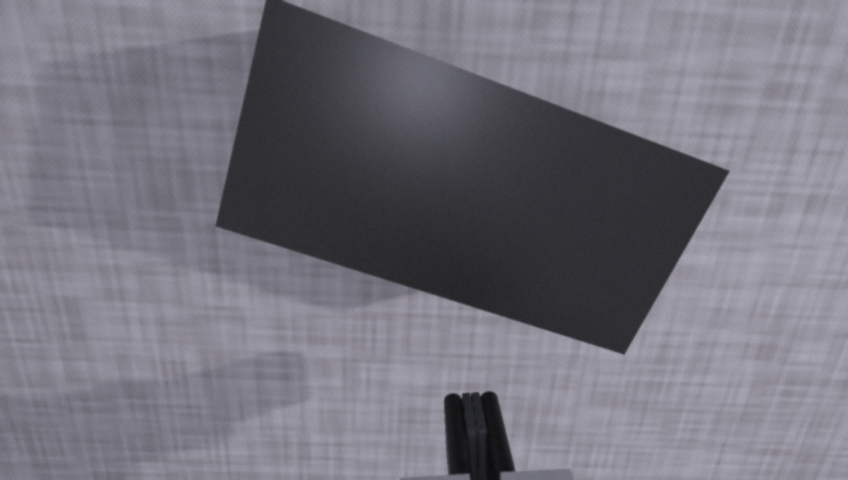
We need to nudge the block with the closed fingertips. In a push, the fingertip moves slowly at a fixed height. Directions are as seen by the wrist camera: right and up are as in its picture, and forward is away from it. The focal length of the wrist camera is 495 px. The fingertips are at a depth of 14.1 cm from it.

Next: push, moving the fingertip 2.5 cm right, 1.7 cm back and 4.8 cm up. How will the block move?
It slides, and turns counterclockwise by about 25° (seen from above).

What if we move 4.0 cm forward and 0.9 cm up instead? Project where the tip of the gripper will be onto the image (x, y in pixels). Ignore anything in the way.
[460, 356]

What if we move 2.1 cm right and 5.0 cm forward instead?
[512, 373]

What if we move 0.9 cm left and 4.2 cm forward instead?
[435, 380]

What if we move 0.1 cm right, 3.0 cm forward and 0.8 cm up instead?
[466, 367]

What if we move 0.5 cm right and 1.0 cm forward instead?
[485, 409]

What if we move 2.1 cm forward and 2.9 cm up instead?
[465, 310]
